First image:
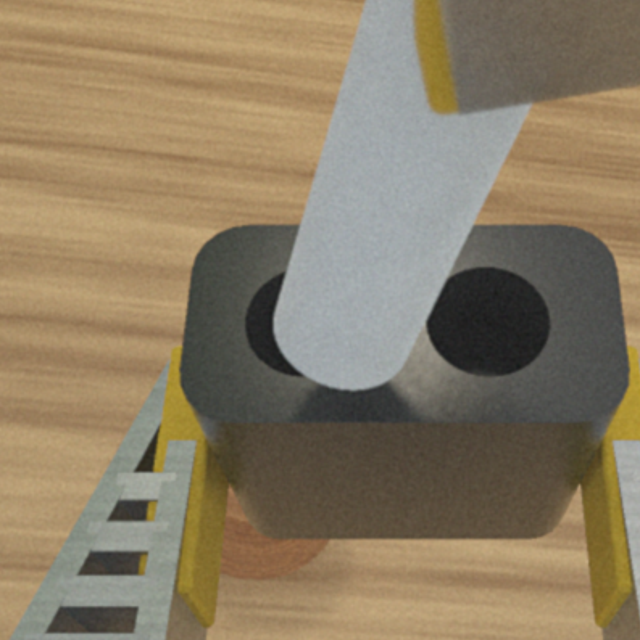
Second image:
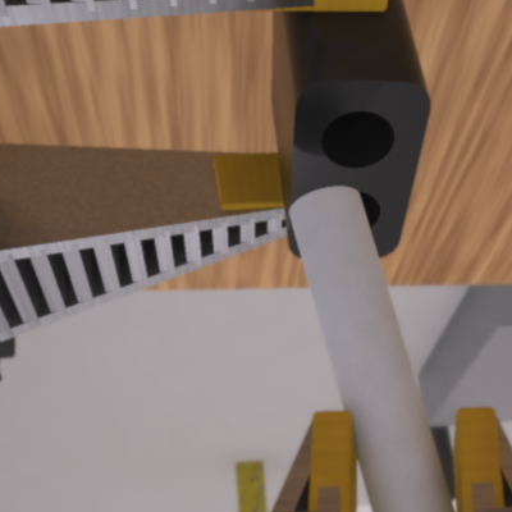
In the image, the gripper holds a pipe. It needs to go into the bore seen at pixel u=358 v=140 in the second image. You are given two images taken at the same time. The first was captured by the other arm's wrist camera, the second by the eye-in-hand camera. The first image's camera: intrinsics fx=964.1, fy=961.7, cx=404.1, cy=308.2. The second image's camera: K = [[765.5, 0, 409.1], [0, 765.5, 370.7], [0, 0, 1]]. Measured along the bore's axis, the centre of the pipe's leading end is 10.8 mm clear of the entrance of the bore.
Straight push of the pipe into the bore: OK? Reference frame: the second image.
Not yet. Tilt the pipe's back end 6.3° to the left and 17.9° nearer to the camera, pivoting on its tip. Move the pipe 7.5 mm to the right and 2.9 mm nearer to the camera. Then slide it straight in.
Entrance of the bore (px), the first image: (307, 320)
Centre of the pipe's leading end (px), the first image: (342, 330)
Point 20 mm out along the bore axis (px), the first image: (286, 210)
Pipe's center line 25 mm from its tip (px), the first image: (424, 122)
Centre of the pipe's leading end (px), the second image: (324, 205)
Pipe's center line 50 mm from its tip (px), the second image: (407, 490)
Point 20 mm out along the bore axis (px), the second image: (375, 227)
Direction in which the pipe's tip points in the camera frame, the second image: [-0.28, -0.94, 0.20]
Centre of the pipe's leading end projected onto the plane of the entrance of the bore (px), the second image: (317, 159)
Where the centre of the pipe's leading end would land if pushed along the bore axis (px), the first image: (349, 380)
